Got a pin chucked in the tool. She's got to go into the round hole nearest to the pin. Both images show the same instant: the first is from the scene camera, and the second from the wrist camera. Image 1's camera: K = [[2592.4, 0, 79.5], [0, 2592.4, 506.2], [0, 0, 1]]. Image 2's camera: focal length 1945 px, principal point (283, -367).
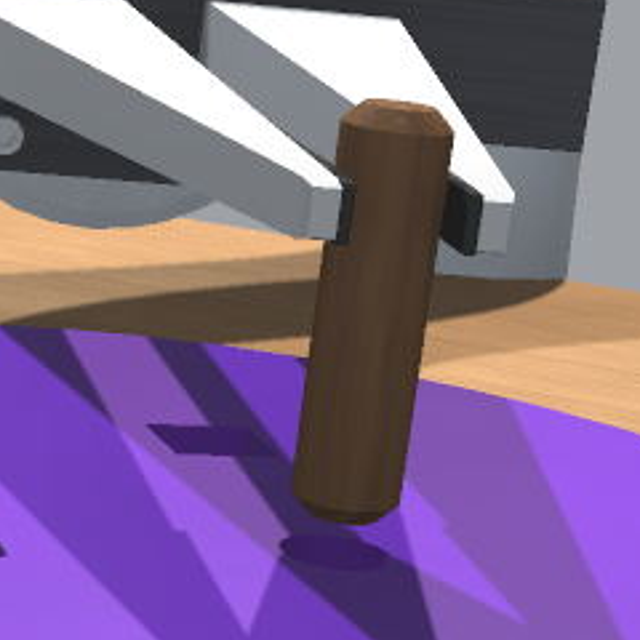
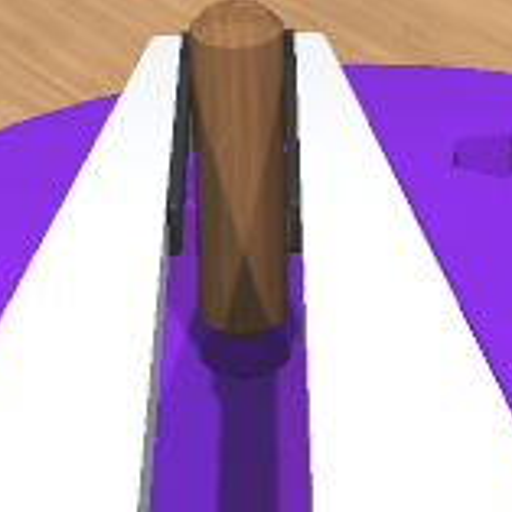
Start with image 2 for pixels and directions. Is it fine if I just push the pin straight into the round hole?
Yes. It's lined up and straight, so guide it straight in.
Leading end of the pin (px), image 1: (342, 514)
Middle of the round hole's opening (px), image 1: (335, 552)
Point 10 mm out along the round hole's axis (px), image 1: (351, 440)
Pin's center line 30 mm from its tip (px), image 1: (391, 167)
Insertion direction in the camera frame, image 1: [-0.11, 0.95, 0.28]
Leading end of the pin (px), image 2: (243, 320)
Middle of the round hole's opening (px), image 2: (245, 349)
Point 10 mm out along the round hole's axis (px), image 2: (243, 265)
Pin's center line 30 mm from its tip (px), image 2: (237, 58)
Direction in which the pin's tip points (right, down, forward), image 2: [0.02, 0.97, 0.25]
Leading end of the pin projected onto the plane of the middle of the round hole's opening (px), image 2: (244, 348)
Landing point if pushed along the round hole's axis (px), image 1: (337, 552)
